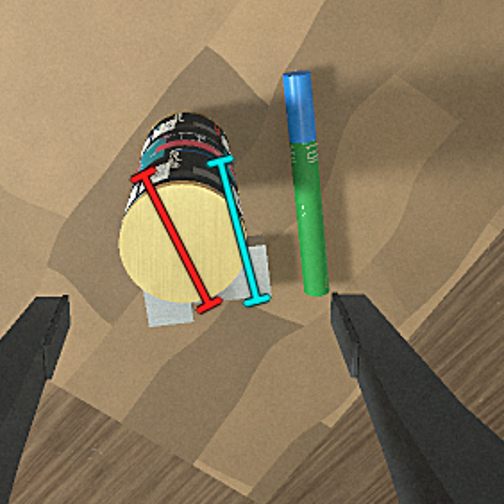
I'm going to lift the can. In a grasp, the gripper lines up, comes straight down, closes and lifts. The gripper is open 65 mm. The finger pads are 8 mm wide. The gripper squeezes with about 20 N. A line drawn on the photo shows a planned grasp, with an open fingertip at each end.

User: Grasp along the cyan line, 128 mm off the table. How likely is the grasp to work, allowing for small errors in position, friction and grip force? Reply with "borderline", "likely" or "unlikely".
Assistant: unlikely
